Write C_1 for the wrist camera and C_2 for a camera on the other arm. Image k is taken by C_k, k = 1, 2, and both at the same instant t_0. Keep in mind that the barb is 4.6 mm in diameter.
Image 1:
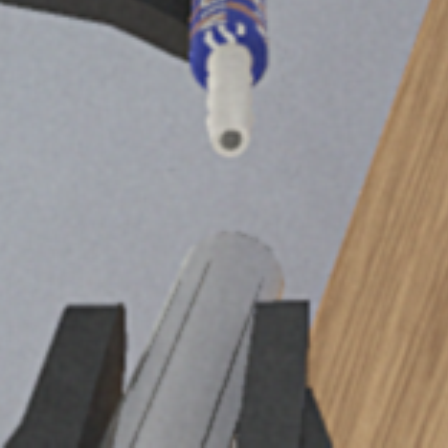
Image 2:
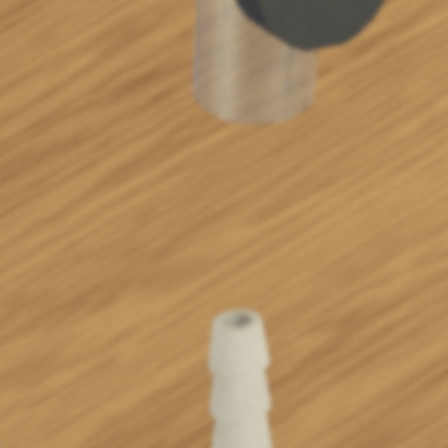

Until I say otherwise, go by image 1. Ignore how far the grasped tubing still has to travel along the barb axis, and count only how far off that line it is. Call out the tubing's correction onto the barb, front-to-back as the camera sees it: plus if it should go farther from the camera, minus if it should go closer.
-2 mm
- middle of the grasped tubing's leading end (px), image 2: (253, 94)
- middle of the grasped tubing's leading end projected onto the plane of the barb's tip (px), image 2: (260, 312)
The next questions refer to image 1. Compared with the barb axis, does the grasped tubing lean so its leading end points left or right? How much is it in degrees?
14 degrees right
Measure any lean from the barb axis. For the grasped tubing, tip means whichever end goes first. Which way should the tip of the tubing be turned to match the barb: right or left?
Left
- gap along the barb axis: 18 mm
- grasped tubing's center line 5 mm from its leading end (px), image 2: (257, 35)
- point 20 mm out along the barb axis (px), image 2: (228, 69)
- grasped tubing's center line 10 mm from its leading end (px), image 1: (202, 357)
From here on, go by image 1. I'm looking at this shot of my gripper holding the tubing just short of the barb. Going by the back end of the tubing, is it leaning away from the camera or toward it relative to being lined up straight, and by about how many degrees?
Toward the camera, 2°
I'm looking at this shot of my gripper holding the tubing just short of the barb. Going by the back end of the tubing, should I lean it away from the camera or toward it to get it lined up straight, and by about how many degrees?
Away from the camera, 2°
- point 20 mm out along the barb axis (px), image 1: (232, 274)
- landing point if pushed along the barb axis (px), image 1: (231, 158)
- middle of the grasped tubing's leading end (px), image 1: (233, 277)
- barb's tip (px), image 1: (230, 139)
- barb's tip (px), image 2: (237, 320)
